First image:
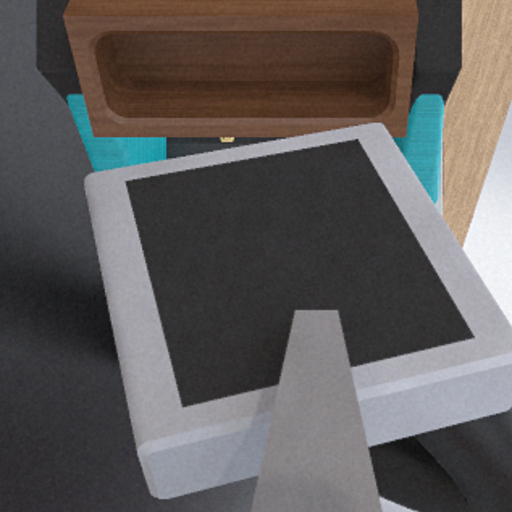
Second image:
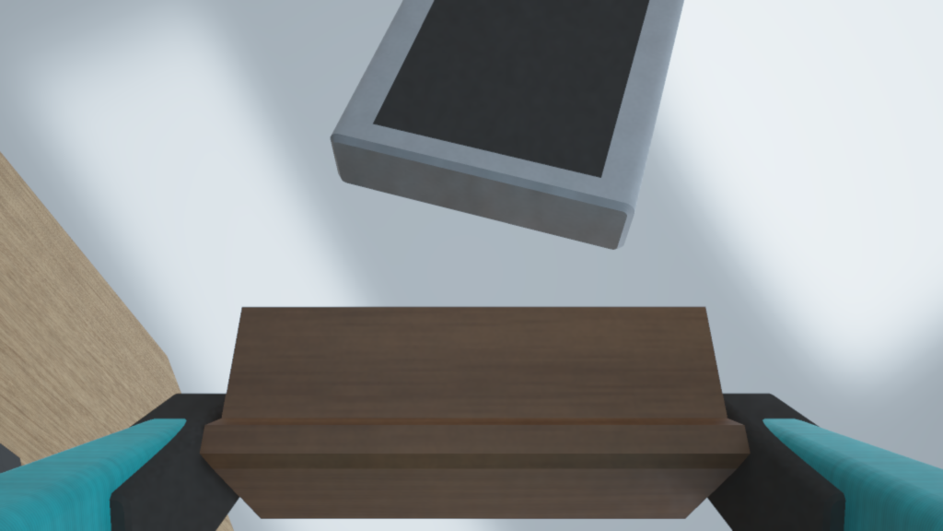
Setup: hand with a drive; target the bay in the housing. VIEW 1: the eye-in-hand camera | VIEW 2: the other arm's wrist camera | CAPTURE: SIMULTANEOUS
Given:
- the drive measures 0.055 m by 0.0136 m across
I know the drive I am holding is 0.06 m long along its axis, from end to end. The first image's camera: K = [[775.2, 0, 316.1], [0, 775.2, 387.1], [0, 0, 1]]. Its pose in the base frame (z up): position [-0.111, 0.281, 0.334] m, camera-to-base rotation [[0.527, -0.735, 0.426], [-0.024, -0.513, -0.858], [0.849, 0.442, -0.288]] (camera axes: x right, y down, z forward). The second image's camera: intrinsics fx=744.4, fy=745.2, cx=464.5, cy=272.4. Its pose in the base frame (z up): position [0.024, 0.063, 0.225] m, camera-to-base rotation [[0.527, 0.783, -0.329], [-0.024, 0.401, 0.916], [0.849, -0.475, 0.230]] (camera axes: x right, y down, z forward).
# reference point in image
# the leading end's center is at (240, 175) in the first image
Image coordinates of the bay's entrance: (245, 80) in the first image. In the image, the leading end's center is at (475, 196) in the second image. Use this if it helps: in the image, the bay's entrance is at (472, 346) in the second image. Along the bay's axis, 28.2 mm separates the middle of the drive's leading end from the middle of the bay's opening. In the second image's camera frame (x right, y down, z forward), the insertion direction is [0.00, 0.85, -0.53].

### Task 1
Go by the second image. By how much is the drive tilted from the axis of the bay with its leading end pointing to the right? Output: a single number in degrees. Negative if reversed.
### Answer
-17.2

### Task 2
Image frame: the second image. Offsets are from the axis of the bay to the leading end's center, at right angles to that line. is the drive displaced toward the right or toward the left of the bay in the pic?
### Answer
toward the right

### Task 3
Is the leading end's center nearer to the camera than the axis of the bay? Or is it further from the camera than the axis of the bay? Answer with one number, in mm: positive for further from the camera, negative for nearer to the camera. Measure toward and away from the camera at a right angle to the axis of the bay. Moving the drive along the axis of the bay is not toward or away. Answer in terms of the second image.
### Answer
-3

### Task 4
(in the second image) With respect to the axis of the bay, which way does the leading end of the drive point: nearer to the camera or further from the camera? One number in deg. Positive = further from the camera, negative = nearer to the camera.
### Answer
0.1

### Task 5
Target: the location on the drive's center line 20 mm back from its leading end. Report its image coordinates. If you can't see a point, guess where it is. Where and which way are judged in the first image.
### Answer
(269, 244)

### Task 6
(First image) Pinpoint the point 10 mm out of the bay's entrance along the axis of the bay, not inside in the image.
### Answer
(242, 107)

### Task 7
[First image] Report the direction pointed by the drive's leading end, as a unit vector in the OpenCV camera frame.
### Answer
[-0.30, -0.75, 0.60]

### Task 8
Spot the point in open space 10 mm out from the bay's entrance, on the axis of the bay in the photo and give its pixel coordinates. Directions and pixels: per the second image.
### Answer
(472, 292)

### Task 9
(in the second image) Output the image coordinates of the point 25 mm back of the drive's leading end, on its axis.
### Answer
(512, 98)

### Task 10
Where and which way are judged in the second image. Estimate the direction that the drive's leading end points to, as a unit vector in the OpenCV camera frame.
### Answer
[-0.30, 0.82, -0.50]

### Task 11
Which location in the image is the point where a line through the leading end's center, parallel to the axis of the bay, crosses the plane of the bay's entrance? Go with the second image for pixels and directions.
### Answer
(476, 338)

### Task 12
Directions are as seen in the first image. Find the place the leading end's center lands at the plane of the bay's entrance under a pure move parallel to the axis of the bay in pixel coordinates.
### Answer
(249, 92)
